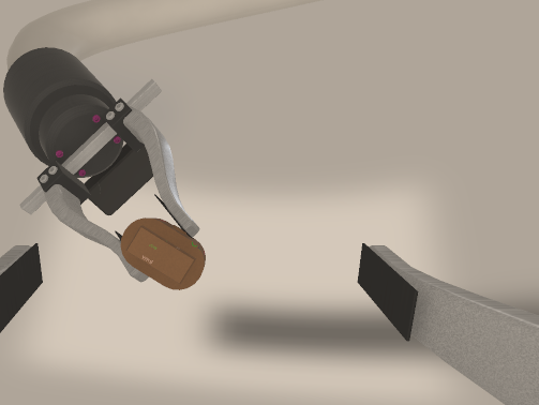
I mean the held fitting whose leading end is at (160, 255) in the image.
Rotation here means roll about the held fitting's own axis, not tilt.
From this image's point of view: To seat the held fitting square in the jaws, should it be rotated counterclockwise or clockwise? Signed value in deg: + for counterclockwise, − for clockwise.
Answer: -16

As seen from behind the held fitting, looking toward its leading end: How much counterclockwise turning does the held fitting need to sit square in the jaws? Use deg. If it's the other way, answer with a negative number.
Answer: +16

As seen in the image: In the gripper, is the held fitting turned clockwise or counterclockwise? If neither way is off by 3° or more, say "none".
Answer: counterclockwise

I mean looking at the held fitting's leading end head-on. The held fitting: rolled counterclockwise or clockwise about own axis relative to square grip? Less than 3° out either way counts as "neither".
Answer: counterclockwise
